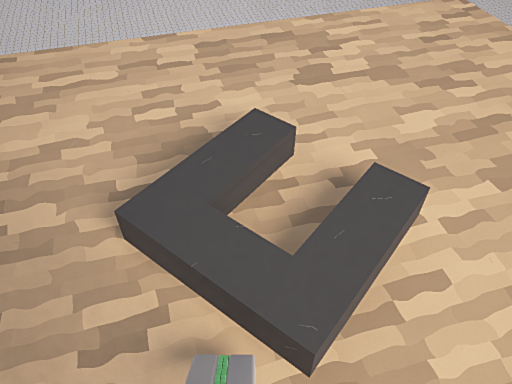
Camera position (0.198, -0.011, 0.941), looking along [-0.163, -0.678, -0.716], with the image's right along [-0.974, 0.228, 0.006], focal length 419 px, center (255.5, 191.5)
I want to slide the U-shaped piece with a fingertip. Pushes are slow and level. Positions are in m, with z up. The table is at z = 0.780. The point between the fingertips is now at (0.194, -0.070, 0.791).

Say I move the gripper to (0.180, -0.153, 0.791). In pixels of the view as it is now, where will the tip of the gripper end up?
(223, 196)

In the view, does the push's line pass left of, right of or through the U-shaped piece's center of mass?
Left of it

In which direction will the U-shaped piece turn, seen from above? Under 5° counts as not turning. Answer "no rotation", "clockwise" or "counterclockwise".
clockwise

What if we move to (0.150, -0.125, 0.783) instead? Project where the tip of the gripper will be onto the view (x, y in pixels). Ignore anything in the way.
(296, 241)
